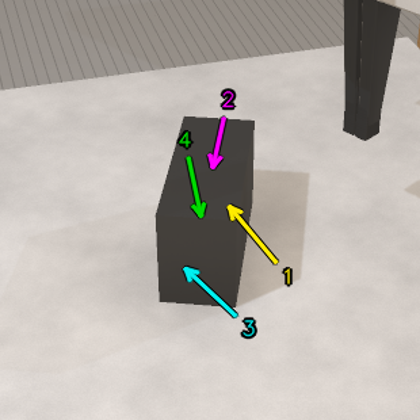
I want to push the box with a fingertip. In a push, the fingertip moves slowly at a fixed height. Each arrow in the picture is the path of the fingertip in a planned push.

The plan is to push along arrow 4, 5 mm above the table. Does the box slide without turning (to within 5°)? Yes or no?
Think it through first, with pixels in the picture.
The push goes from [188, 158] to [200, 215].
In the picture, it goes mostly down.
The center of mass is at [208, 207]. Projected to the push's height, it's at [209, 241].
The push's line passes through the center of mass.
Pushing down, through the center of mass, slides it with almost no turn.
Answer: Yes
